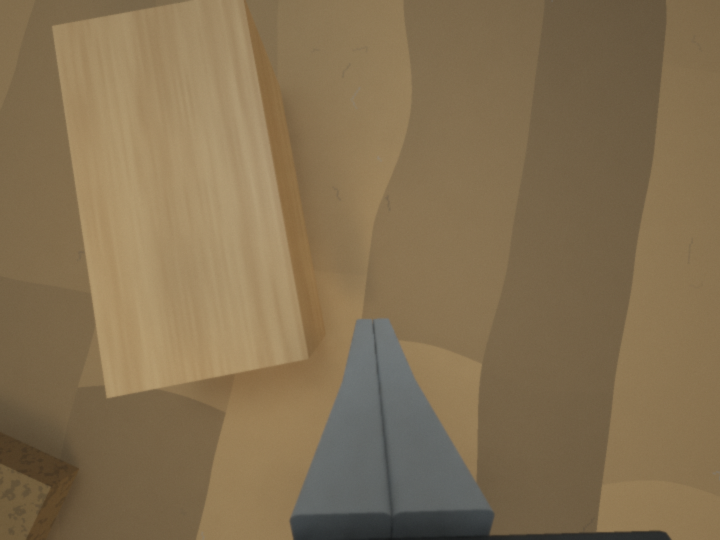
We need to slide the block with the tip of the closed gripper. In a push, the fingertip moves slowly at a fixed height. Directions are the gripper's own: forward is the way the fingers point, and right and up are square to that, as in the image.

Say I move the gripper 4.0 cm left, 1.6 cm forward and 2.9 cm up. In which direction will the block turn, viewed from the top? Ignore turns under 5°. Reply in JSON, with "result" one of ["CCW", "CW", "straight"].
{"result": "CW"}

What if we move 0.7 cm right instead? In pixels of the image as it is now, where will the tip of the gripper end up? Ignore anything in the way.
[391, 332]

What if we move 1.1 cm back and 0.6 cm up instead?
[374, 337]

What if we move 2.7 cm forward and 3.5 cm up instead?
[368, 219]

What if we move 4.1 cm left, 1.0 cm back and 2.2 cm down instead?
[262, 403]

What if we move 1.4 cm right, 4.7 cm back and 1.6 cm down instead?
[438, 495]
